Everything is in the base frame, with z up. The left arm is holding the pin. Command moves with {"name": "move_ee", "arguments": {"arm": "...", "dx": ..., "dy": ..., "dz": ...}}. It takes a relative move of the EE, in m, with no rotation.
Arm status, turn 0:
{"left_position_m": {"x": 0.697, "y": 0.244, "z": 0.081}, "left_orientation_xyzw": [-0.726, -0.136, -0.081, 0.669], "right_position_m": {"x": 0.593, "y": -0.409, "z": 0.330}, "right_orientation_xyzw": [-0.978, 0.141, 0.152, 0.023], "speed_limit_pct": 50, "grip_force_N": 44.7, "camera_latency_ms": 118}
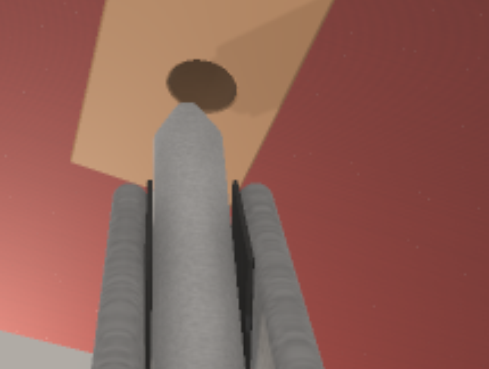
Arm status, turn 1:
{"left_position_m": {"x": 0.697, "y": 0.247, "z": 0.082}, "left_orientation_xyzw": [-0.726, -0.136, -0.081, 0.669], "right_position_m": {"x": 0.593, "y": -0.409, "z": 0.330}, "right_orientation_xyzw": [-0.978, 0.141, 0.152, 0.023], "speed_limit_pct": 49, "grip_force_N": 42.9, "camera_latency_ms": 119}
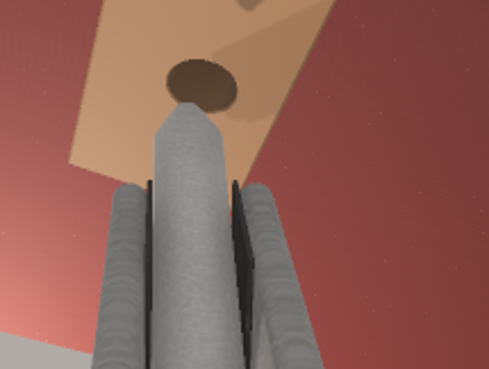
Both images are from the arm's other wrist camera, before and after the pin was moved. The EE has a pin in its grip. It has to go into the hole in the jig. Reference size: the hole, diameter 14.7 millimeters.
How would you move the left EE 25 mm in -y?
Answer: {"name": "move_ee", "arguments": {"arm": "left", "dx": 0.000, "dy": -0.025, "dz": 0.000}}
